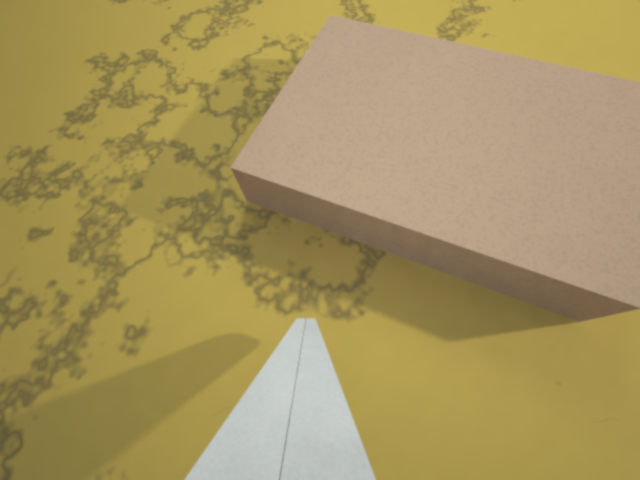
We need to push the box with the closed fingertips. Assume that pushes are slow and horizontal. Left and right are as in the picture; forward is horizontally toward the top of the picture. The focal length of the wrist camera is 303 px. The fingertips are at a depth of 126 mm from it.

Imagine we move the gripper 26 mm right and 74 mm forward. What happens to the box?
It slides, and turns clockwise by about 10° (seen from above).

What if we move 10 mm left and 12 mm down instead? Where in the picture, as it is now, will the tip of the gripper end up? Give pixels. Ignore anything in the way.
[286, 327]

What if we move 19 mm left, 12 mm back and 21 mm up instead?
[244, 352]
